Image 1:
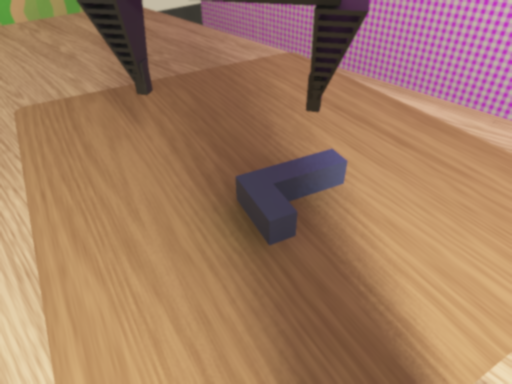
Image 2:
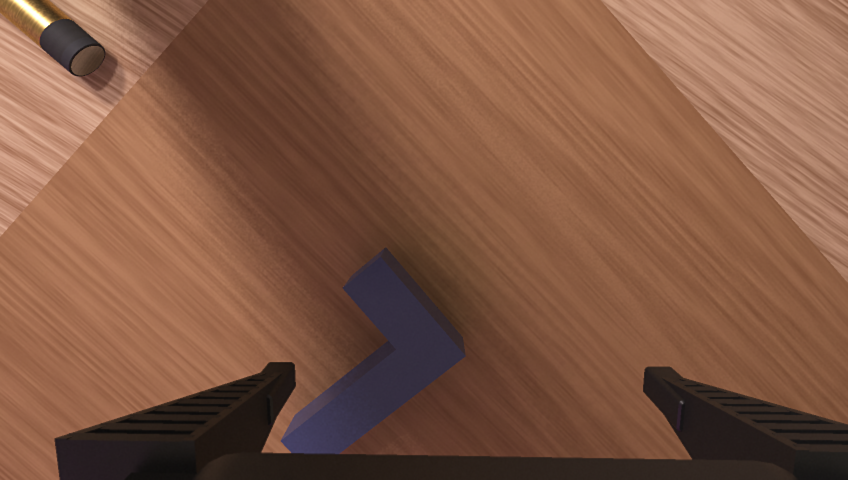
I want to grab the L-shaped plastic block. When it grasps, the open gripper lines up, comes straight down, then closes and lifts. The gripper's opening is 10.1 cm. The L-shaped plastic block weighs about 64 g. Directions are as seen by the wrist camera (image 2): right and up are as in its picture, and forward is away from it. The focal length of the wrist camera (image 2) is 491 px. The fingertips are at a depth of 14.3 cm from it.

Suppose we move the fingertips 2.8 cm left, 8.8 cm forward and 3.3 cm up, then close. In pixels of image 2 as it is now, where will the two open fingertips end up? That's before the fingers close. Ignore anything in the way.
(285, 254) and (499, 256)

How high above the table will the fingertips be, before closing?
0.9 cm

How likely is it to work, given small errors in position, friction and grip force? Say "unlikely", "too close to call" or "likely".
unlikely
